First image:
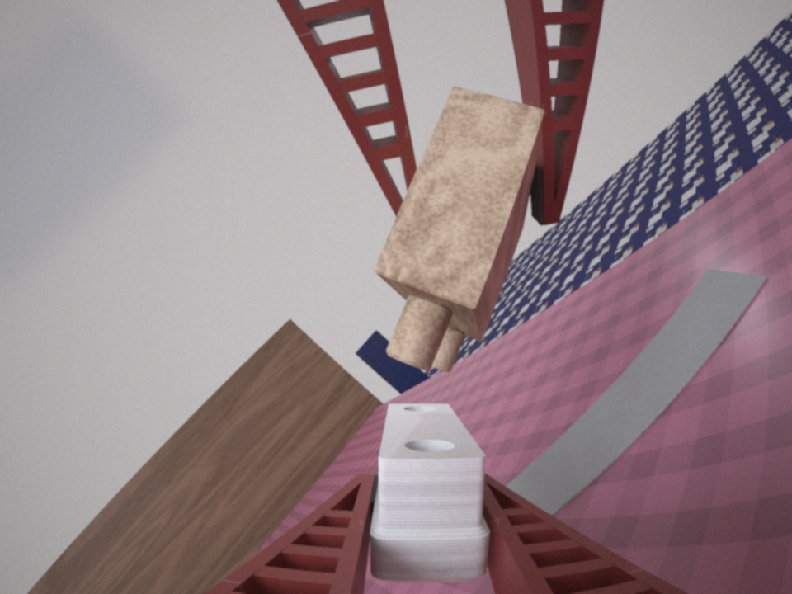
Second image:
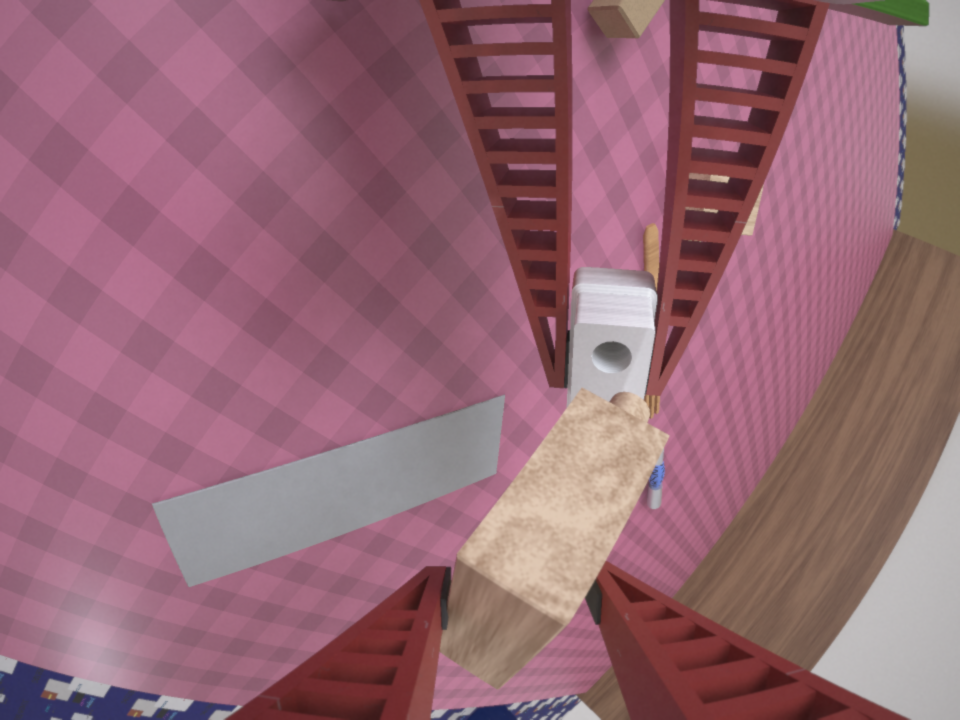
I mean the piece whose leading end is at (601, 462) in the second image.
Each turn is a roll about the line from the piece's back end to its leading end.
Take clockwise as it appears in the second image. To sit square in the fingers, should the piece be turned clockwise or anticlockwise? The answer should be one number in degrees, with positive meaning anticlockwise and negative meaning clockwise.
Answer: 9
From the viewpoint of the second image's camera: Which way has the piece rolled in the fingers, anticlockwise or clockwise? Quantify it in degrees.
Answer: 9° clockwise
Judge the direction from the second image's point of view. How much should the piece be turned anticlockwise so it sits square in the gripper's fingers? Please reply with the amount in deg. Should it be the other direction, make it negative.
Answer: 9
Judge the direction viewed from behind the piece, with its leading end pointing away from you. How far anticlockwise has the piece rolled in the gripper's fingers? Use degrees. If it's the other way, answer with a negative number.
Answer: -9
